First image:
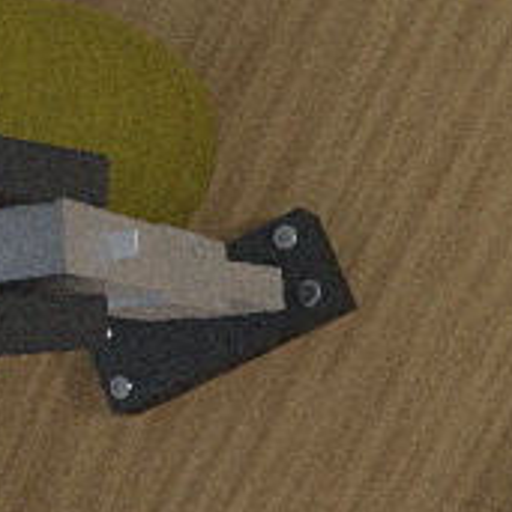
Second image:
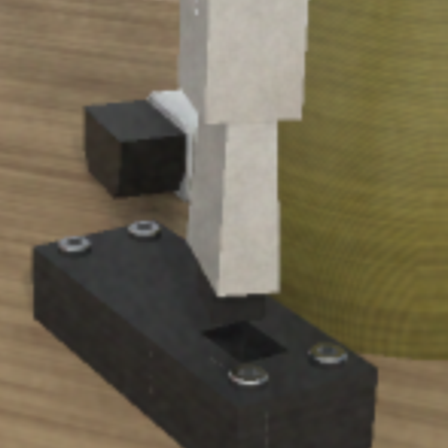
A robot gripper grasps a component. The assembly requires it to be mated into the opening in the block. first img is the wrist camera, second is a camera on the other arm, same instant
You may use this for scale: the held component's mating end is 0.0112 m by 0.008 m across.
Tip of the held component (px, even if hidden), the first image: [251, 296]
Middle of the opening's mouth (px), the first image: [257, 287]
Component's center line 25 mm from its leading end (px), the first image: [205, 286]
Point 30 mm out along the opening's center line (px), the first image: [202, 273]
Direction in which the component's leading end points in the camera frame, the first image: [0.31, 0.09, 0.95]
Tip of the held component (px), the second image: [229, 306]
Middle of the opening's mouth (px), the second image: [244, 341]
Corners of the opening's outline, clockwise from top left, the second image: [199, 332], [245, 320], [289, 351], [242, 364]
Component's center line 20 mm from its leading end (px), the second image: [234, 185]
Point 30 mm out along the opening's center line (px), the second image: [252, 163]
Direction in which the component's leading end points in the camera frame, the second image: [0.00, 0.93, 0.38]
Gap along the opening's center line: 7.0 mm
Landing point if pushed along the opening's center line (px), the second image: [227, 346]
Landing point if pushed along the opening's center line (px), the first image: [263, 298]
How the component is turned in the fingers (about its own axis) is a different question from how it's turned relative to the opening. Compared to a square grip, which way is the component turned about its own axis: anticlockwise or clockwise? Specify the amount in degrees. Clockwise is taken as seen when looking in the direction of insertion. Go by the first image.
6° anticlockwise
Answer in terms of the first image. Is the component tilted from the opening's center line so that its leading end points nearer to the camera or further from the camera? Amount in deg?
0°
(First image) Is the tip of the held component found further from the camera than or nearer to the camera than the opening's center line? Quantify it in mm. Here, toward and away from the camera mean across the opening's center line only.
2.2 mm nearer
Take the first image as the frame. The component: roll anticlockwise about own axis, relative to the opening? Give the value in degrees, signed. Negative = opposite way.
-20
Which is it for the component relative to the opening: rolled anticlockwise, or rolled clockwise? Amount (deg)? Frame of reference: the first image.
20° clockwise
